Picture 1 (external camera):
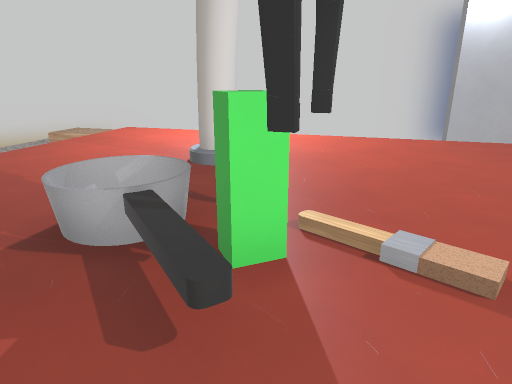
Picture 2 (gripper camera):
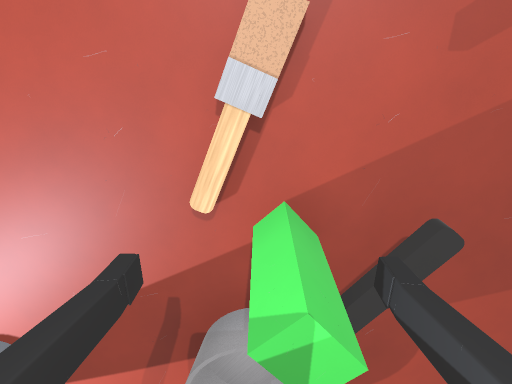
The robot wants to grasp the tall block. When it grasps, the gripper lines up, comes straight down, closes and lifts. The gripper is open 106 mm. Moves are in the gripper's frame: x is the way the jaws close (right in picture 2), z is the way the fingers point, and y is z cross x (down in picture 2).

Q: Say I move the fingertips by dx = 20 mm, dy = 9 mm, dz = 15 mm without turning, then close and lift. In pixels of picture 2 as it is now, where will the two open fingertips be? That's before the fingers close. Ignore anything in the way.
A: [193, 265] and [401, 268]

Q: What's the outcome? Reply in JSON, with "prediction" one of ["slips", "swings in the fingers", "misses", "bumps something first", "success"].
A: {"prediction": "slips"}

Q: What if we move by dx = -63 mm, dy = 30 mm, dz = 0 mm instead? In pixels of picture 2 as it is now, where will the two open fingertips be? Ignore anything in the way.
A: [22, 317] and [238, 320]

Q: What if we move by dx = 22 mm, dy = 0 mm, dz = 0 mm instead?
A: [189, 269] and [424, 272]

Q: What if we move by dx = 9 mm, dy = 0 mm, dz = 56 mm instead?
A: [190, 216] and [357, 217]

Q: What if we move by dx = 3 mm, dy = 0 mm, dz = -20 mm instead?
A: [128, 300] and [403, 303]

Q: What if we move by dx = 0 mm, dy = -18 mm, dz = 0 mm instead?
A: [135, 233] and [382, 236]

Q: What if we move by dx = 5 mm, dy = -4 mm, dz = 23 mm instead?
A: [168, 236] and [370, 238]

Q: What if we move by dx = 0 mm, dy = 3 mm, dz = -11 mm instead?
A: [132, 291] and [385, 294]

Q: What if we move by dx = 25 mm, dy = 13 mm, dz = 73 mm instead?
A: [219, 222] and [370, 223]
